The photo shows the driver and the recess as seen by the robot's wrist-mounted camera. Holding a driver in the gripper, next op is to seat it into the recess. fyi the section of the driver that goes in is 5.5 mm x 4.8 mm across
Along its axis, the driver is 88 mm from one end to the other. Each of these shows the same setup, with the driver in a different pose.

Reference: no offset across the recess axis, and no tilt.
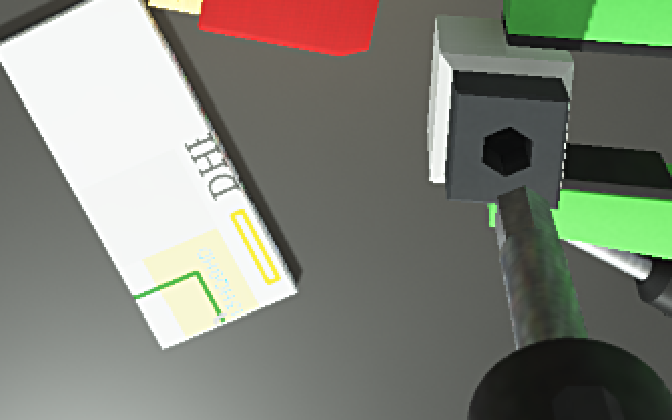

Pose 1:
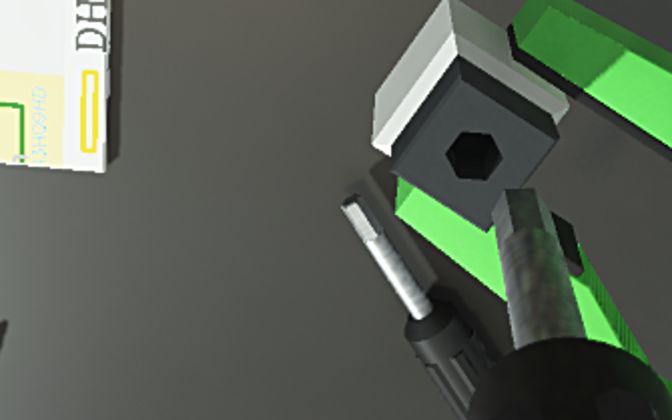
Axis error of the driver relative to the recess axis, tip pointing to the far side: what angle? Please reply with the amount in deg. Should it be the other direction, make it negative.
0.0

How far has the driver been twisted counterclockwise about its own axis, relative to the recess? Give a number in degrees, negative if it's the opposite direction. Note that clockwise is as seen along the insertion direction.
8.3

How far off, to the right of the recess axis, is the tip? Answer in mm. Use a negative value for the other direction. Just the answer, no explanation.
3

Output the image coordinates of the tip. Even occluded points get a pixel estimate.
(520, 210)

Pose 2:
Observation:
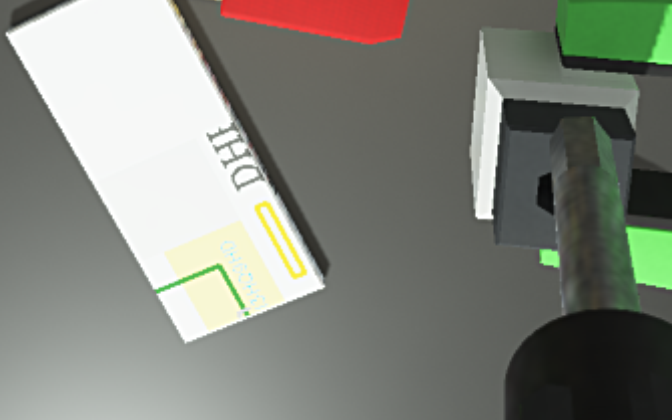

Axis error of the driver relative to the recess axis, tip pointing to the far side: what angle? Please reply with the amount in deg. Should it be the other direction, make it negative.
-4.4

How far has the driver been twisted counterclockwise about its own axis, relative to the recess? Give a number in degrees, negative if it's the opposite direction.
-19.3

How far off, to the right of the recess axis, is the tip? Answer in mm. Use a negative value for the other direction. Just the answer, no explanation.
3

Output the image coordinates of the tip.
(579, 138)

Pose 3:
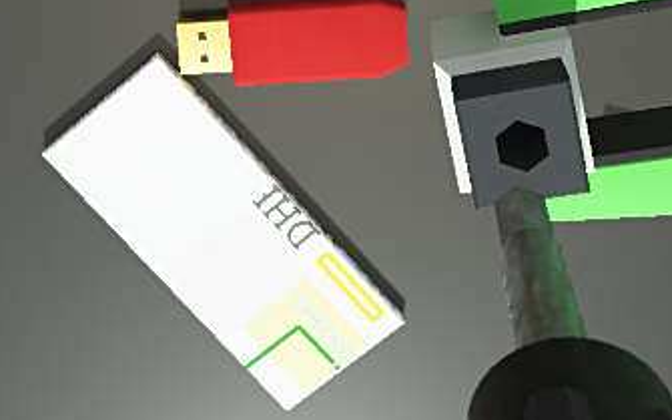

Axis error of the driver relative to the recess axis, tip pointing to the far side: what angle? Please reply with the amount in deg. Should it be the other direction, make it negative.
0.0

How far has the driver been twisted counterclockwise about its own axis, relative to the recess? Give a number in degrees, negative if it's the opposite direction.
0.0

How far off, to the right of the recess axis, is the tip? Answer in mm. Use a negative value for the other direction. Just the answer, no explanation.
-2

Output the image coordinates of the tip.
(520, 210)

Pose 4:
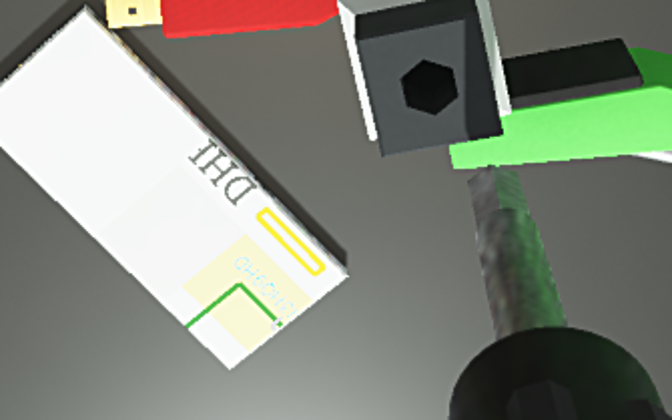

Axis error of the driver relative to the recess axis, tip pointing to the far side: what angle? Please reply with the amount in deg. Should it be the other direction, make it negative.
-0.1

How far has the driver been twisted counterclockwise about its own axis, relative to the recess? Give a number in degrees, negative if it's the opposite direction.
0.3

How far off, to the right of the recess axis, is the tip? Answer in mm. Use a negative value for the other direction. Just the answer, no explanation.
4

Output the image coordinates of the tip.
(494, 188)

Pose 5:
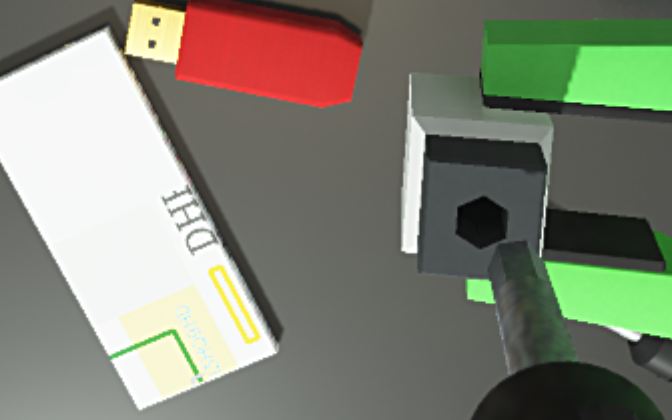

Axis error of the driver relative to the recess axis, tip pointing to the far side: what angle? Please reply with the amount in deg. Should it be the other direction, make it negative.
3.4

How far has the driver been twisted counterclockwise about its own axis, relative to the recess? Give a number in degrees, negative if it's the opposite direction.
-16.3

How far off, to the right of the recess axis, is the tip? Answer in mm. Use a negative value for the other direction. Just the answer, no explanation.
2

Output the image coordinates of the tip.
(515, 264)

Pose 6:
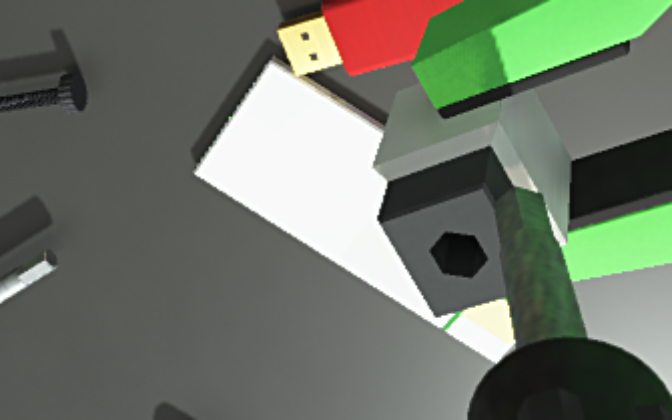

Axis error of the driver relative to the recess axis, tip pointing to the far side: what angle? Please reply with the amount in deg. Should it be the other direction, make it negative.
10.5

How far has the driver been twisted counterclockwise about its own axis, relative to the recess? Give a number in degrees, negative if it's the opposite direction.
-12.6

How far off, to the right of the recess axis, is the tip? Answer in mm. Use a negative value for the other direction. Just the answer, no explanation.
5

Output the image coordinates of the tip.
(520, 210)

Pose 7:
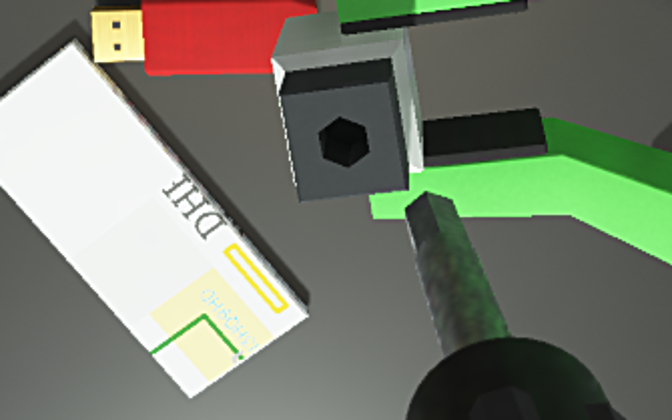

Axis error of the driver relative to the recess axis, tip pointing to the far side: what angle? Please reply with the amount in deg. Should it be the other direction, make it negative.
1.0

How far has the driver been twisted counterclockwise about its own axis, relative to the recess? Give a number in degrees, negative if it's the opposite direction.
1.7

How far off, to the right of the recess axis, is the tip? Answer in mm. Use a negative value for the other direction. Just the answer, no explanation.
9

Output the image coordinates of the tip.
(430, 215)
